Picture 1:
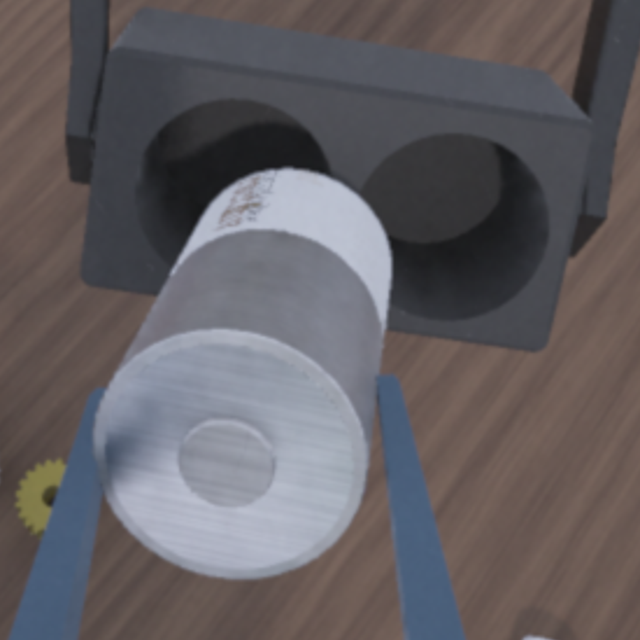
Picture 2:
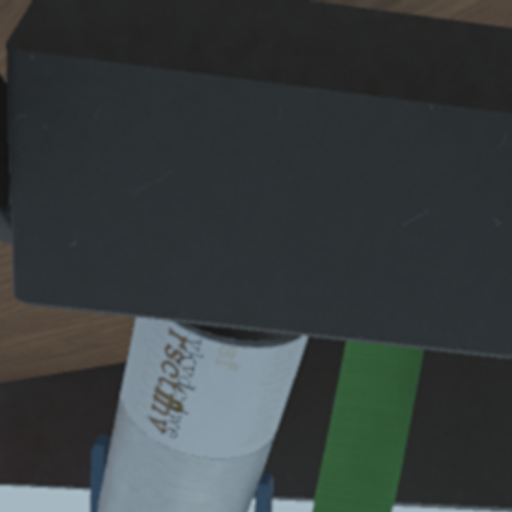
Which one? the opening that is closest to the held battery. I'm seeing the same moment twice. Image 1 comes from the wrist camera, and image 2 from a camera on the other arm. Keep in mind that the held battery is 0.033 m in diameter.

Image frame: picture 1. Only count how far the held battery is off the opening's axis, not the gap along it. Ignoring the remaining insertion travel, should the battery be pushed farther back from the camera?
No.
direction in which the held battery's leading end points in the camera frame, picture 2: [0.24, -0.73, -0.64]
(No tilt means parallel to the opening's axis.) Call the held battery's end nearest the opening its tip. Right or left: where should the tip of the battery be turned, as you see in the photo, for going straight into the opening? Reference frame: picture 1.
left
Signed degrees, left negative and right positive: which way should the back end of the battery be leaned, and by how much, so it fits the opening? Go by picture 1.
+7°
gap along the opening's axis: 10.0 mm
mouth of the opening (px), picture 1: [234, 196]
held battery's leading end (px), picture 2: [230, 294]
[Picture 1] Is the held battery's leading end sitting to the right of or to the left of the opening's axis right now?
right
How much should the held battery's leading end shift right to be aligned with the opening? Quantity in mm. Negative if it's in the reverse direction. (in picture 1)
-10.1
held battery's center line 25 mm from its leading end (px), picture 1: [270, 329]
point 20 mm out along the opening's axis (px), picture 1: [229, 236]
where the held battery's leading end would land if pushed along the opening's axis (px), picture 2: [236, 247]
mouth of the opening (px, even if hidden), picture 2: [174, 258]
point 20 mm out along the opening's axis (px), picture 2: [167, 352]
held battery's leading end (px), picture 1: [291, 264]
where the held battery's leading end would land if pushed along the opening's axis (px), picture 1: [291, 243]
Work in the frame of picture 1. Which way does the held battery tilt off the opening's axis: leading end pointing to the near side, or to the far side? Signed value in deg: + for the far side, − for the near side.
-1
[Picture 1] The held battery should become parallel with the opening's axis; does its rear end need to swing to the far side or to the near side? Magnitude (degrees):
1 deg to the near side
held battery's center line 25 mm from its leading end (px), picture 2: [203, 395]
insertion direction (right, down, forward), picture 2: [0.12, -0.77, -0.63]
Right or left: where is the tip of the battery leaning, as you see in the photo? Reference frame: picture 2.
right
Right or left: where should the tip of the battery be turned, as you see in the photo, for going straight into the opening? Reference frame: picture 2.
left
